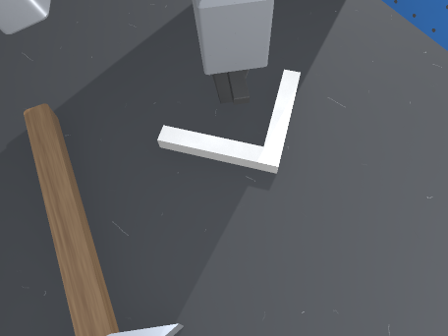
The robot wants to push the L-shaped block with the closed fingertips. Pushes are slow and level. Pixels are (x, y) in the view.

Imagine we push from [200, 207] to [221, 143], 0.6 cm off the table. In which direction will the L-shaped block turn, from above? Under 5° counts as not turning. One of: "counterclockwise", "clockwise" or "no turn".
clockwise
